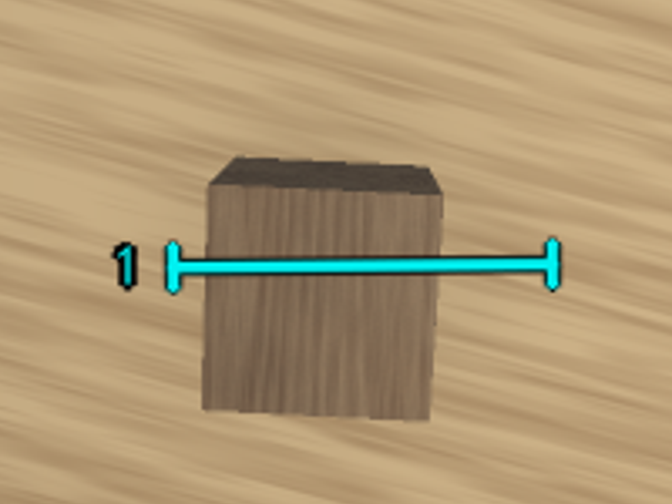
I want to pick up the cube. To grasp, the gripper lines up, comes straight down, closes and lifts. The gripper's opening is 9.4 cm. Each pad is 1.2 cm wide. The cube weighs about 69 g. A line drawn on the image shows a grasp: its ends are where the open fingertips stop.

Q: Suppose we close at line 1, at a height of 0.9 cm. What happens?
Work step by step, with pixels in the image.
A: Open fingertips: (173, 267) and (552, 264)
Way in: clear.
The fingers overlap it by 4.0 cm from their tips.
Width at the pads: 4.8 cm
Once gripped, the pads press on it head-on.
Weight: about 69 g
Center of mass: (324, 277), 0.1 cm horizontally from the middle of where it's gripped
The pads can hold that.
Answer: It's held firmly, and lifts cleanly.
